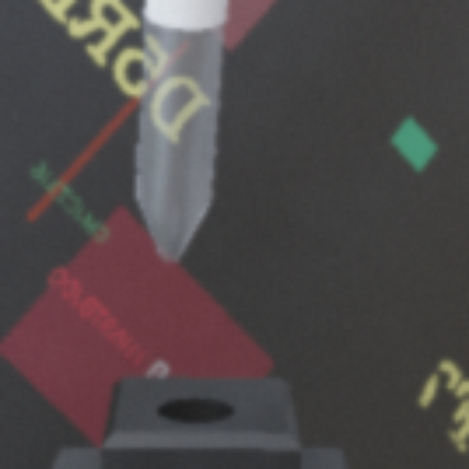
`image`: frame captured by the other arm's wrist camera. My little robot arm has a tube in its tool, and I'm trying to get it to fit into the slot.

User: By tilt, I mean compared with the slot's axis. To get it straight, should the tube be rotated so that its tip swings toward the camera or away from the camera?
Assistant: Toward the camera

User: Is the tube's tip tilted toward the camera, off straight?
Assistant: No.

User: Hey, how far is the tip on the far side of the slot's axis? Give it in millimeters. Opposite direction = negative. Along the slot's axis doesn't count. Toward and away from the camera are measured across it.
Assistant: +1.7

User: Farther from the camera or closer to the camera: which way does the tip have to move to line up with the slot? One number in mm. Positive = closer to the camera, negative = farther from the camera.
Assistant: +1.7

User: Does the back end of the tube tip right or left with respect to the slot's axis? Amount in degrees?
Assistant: Right, 4 degrees

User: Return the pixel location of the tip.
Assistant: [169, 256]

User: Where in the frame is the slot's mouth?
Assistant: [195, 410]

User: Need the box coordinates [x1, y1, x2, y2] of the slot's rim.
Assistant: [157, 398, 234, 423]

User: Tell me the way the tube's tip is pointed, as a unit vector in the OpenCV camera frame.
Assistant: [-0.06, 0.91, 0.41]

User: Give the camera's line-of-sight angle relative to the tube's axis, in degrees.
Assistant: 63 degrees

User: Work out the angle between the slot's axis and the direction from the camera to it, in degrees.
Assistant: 71 degrees

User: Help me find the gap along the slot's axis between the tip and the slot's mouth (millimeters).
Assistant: 19.1 mm

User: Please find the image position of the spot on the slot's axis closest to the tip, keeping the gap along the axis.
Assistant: [195, 259]

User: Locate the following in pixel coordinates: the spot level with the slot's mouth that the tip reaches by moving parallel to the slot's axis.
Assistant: [170, 406]

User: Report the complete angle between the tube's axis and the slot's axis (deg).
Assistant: 14 degrees
